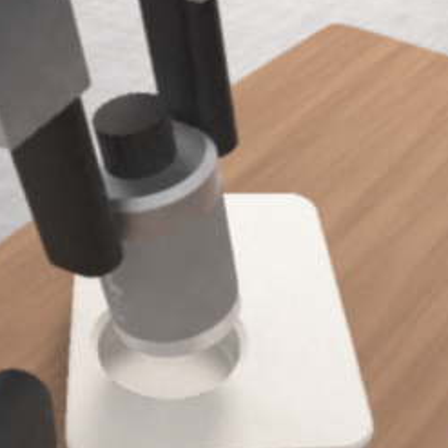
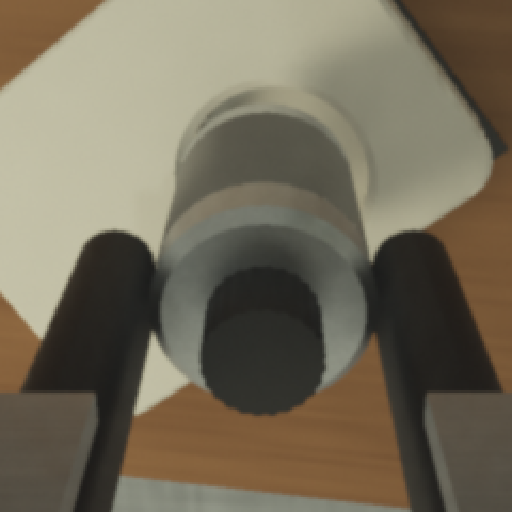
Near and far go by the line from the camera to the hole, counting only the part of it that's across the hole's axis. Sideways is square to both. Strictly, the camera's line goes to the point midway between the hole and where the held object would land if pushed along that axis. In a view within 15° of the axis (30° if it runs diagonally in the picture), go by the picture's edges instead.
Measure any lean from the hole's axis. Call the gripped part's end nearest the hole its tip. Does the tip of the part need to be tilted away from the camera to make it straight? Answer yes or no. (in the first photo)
no
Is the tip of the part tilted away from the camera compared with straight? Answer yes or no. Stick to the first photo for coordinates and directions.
yes
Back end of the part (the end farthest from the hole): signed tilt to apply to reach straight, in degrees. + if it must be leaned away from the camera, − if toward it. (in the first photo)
2.6°
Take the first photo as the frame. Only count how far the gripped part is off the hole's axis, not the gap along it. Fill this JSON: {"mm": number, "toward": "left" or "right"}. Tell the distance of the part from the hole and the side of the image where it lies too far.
{"mm": 2, "toward": "right"}
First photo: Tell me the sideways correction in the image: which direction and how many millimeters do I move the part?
Left, 2 mm
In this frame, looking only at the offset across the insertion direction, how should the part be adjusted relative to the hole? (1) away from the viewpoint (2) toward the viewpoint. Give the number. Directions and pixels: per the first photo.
1
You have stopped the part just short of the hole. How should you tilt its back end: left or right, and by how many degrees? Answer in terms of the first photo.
Right, 10.1°
